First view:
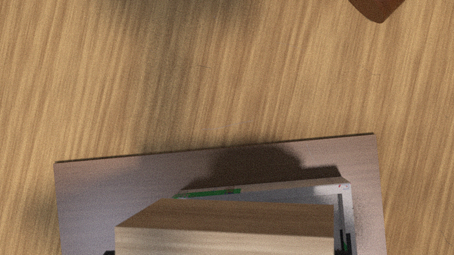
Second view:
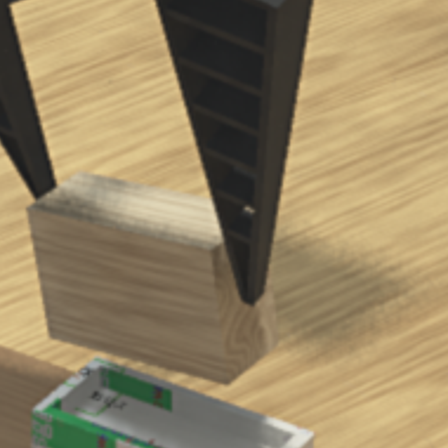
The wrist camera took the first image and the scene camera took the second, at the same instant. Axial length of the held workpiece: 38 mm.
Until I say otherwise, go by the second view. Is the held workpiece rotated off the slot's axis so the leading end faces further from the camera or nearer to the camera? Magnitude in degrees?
3° nearer

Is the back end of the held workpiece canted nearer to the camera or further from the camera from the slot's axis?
further

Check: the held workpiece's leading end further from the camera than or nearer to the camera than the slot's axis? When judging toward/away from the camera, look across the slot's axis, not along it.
further

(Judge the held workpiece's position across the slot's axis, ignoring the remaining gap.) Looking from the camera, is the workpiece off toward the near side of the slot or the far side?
Far side

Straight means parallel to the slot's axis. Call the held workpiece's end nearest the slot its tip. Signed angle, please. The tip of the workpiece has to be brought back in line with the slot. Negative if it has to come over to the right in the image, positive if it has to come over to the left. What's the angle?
9°

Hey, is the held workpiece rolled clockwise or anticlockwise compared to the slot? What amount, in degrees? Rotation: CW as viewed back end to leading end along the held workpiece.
5° clockwise

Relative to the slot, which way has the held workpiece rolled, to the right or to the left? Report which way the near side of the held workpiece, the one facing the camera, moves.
left

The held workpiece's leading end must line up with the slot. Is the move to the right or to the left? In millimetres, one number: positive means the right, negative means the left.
3

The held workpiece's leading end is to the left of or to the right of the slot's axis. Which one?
left
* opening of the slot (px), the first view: (263, 232)
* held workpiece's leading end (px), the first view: (244, 234)
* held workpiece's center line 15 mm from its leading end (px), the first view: (236, 247)
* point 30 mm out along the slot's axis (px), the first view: (265, 253)
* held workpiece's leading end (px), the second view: (162, 341)
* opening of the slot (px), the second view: (172, 420)
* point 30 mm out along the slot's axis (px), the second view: (175, 321)
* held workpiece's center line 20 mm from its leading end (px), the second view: (152, 272)
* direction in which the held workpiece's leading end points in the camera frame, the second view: [0.15, 0.80, 0.58]
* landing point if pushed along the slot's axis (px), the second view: (160, 405)
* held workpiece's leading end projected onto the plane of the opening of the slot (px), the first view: (246, 222)
